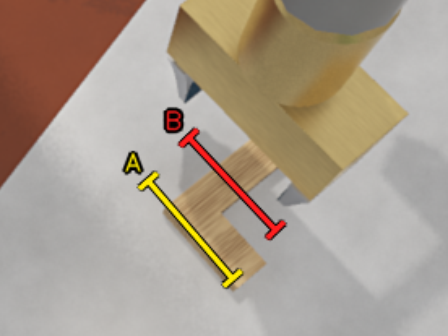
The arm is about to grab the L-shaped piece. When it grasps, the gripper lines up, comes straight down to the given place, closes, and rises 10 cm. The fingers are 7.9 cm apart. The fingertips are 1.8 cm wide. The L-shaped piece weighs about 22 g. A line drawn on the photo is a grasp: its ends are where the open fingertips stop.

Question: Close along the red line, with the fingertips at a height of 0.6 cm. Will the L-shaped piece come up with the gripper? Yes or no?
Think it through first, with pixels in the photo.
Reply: Open fingertips: (188, 137) and (275, 230)
Way in: clear.
The fingers overlap it by 0.4 cm from their tips.
Width at the pads: 2.3 cm
Once gripped, the pads press on it head-on.
Weight: about 22 g
Center of mass: (237, 193), 0.9 cm horizontally from the middle of where it's gripped
The pads can hold that.
Answer: Yes
